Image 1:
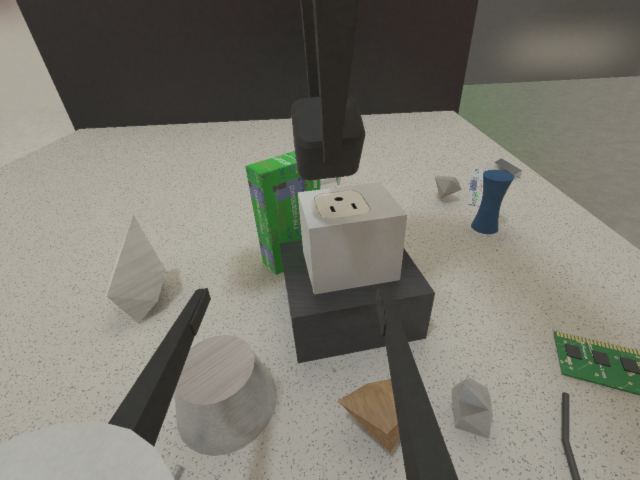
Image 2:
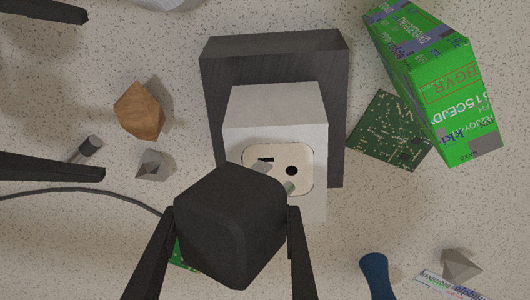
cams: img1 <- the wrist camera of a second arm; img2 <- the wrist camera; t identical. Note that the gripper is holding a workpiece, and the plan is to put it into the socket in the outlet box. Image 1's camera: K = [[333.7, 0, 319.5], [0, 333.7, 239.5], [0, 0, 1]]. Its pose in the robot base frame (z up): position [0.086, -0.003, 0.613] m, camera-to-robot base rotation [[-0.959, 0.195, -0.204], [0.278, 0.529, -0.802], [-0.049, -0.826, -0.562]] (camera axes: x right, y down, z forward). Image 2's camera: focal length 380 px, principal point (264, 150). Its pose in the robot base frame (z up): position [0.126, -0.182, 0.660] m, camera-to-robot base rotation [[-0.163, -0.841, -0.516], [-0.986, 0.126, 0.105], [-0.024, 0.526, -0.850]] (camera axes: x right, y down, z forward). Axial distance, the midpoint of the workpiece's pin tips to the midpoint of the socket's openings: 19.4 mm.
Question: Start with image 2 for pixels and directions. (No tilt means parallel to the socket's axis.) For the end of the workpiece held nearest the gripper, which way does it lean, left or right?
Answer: left

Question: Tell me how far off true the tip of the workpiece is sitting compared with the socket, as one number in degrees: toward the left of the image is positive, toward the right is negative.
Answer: -32°

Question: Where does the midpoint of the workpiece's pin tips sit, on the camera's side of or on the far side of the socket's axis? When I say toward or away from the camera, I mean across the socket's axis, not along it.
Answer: Camera's side

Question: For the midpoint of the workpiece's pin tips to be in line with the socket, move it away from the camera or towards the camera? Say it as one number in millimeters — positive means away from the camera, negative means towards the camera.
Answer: 9.0
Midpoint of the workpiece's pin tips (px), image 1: (324, 174)
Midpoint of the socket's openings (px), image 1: (341, 203)
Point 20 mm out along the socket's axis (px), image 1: (340, 171)
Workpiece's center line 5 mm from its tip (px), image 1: (325, 168)
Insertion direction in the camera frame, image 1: [0.05, 0.83, 0.56]
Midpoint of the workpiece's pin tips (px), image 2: (277, 180)
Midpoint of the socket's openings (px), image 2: (278, 171)
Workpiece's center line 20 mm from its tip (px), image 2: (247, 208)
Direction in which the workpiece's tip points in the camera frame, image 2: [0.55, -0.44, 0.71]
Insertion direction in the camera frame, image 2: [0.02, -0.53, 0.85]
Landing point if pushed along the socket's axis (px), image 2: (277, 154)
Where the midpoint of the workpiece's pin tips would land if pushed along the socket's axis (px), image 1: (326, 205)

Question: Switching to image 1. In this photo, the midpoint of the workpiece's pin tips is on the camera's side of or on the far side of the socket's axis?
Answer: Camera's side

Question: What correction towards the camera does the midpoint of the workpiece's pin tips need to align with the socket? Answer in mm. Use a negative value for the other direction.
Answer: -1.9

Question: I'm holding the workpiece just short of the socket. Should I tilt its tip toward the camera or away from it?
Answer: Toward the camera.

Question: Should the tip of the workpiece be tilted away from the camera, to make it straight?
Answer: No
